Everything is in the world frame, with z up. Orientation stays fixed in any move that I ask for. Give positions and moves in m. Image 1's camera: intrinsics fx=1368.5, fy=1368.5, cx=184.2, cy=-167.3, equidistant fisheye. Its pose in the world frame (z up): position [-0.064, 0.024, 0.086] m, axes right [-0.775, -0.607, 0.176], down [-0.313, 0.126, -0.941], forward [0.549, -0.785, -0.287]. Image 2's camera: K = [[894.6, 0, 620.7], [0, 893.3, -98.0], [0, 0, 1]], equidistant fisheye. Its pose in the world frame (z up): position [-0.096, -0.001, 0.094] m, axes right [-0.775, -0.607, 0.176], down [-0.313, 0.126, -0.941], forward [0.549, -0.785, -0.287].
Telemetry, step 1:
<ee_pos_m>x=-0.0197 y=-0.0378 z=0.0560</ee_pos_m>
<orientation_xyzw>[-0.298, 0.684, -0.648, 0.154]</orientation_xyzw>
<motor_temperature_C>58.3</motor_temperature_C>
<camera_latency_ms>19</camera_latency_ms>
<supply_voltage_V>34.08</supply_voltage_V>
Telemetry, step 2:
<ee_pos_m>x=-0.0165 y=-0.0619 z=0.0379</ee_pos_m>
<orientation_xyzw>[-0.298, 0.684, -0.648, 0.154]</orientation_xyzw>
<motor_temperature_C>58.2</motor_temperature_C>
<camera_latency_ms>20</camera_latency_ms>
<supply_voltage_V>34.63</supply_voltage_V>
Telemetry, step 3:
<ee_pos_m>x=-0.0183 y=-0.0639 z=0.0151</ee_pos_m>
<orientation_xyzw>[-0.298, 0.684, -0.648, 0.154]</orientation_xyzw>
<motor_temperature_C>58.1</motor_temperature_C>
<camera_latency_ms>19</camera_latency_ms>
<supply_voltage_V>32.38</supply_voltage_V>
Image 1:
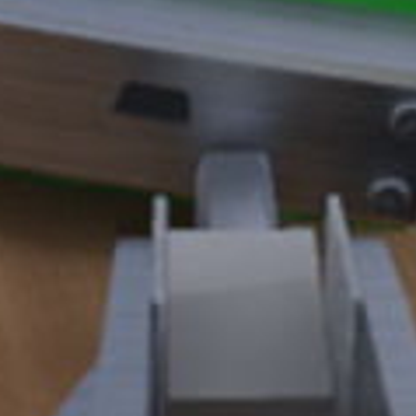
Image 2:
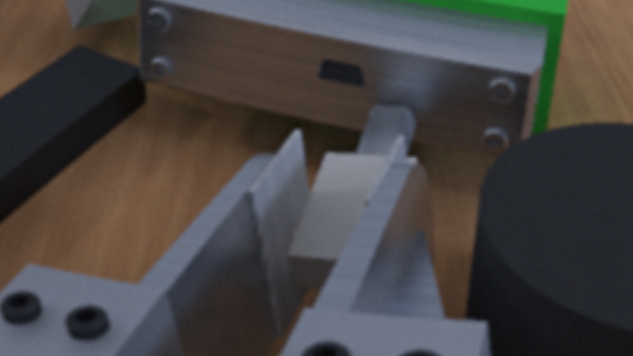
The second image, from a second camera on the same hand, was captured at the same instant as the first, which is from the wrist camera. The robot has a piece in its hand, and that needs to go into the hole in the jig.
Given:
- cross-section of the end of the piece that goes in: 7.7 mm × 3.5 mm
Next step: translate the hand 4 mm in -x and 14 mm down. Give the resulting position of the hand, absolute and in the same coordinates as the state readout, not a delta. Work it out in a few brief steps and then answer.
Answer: Now at x=-0.0183 y=-0.0639 z=0.0151
Move by x=-0.0040 y=0.0000 z=-0.0140
x: -0.0183 - 0.0040 = -0.0223
y: -0.0639 + 0.0000 = -0.0639
z: 0.0151 - 0.0140 = 0.0011
Answer: x=-0.0223 y=-0.0639 z=0.0011
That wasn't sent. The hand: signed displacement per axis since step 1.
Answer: x=0.0014 y=-0.0261 z=-0.0409
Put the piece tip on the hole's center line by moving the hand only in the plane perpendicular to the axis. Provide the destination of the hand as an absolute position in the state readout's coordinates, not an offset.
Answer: x=-0.0111 y=-0.0583 z=0.0199
